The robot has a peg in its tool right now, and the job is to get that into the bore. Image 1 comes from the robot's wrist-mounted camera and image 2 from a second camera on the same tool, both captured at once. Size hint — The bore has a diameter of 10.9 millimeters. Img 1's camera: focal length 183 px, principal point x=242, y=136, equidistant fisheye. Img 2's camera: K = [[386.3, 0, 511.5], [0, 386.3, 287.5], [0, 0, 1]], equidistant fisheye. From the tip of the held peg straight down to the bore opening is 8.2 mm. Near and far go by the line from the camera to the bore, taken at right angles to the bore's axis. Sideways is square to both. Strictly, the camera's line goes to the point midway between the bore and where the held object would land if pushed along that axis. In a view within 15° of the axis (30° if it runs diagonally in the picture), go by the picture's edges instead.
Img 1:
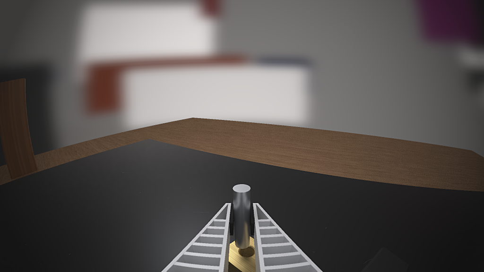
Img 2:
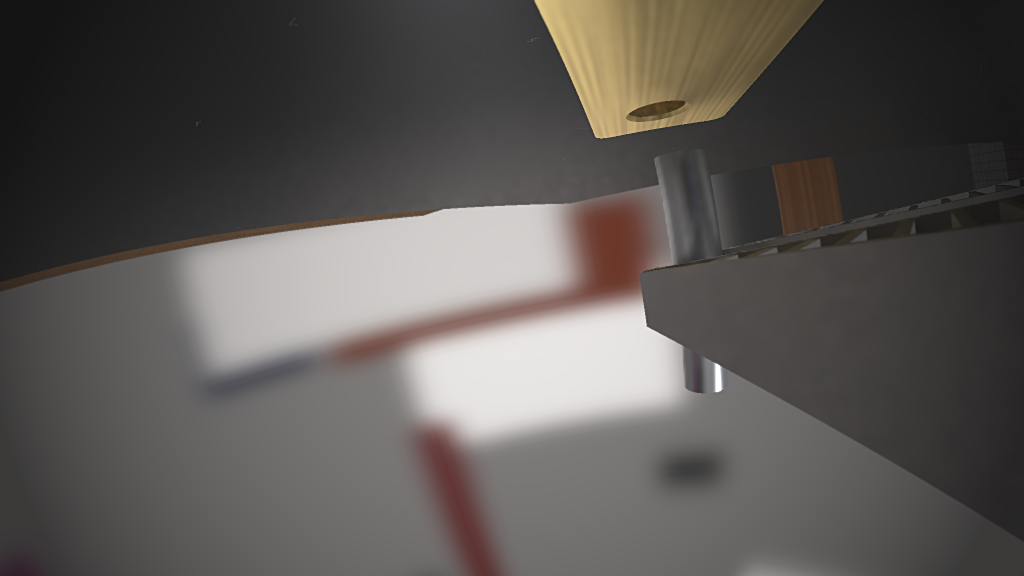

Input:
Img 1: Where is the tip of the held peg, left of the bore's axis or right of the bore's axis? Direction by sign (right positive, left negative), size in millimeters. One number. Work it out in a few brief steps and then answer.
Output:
Leading end at x=242, y=243, bore at x=247, y=251
Gap along the axis ≈ 8.2 mm
Pushed straight in, it lands at x=242, y=251
Its miss has a component of 4.7 px left
Scale that way ≈ 1.4 px/mm
Offset = 4.7 / 1.4 = 3.4 mm
Answer: -3.4

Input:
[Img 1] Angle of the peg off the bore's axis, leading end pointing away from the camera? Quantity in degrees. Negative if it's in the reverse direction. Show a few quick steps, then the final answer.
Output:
If it were straight, the peg would be seen about 43° from end-on
It's seen about 44° from end-on
Its rear end leans 44 - 43 = 1° farther from the camera, so its leading end points closer to the camera
Answer: -1
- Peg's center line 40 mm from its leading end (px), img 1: x=241, y=196
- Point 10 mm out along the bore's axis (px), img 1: x=247, y=242
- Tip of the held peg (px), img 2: x=679, y=154
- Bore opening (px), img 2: x=658, y=111
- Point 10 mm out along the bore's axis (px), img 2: x=671, y=163
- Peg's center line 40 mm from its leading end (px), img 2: x=706, y=357
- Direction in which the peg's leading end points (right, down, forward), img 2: [-0.19, -0.97, -0.14]
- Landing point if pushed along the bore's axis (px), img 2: x=669, y=113
